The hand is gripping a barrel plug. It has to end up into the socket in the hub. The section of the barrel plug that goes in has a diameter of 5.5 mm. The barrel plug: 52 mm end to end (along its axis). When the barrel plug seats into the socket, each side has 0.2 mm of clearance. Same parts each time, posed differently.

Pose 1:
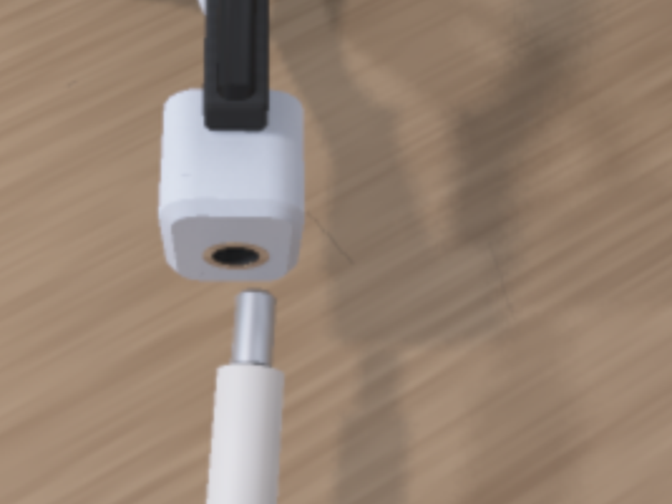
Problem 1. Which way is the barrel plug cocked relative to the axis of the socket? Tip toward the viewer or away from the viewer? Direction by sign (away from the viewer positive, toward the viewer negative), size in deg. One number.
-3
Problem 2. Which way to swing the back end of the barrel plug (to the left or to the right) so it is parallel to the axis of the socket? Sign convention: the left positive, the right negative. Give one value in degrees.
-3
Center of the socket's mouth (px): (235, 256)
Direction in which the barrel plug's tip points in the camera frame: [0.09, -0.93, 0.35]

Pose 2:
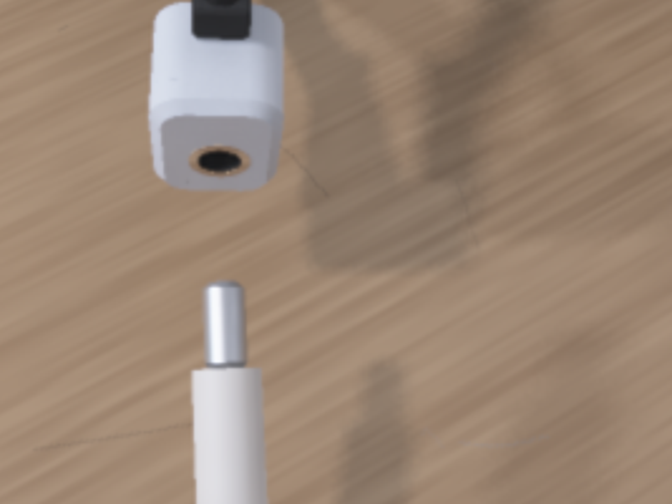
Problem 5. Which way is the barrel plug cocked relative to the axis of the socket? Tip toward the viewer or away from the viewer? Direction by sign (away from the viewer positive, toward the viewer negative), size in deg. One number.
-15
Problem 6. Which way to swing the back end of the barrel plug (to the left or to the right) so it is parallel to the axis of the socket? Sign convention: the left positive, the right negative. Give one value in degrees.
4
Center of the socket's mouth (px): (219, 161)
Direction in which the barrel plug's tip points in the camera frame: [-0.04, -0.99, 0.15]

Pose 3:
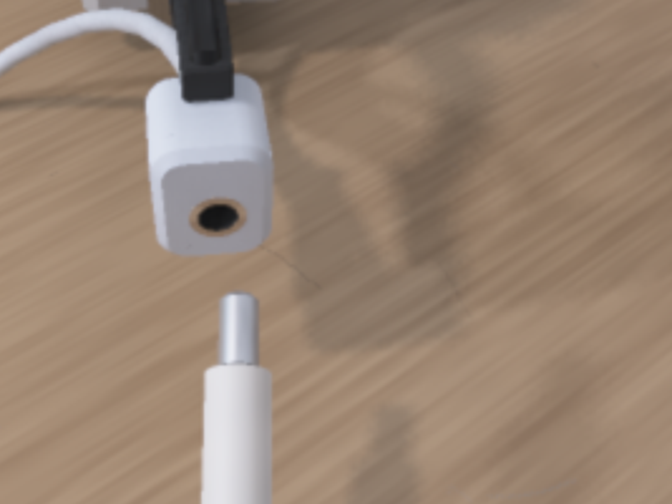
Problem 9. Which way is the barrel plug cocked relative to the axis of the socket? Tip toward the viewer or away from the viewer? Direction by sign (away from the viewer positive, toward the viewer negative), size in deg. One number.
-15
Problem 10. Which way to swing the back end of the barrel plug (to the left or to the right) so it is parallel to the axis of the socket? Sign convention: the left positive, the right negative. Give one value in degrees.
-7
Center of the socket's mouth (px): (218, 217)
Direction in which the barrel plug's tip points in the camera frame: [0.03, -0.92, 0.40]
